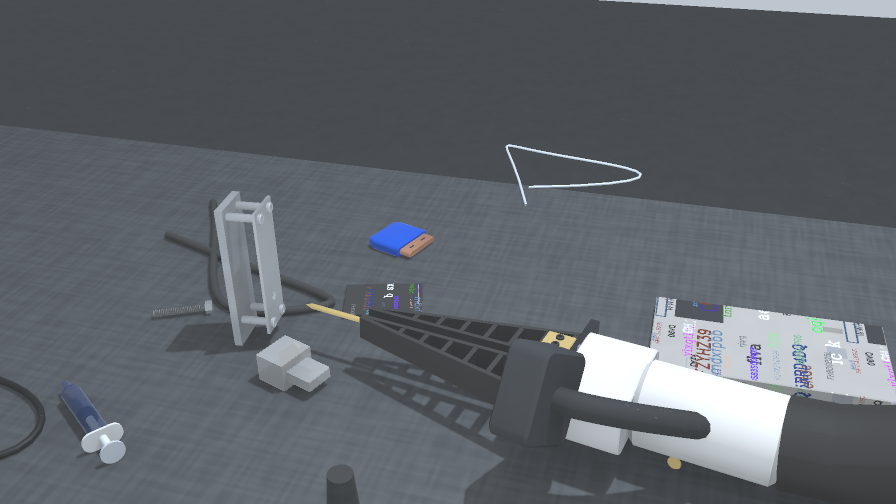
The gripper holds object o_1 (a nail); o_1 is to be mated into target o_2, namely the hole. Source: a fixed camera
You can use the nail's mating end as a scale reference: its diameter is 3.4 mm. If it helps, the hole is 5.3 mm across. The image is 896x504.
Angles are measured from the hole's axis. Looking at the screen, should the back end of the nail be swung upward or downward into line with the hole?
upward
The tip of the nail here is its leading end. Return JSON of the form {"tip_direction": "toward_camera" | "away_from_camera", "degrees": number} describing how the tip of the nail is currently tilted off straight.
{"tip_direction": "away_from_camera", "degrees": 13}
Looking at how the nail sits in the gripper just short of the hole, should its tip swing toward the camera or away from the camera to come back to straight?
Its tip should swing 13° toward the camera.
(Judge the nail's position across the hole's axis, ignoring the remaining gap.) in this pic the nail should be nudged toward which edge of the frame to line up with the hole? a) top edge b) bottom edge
a
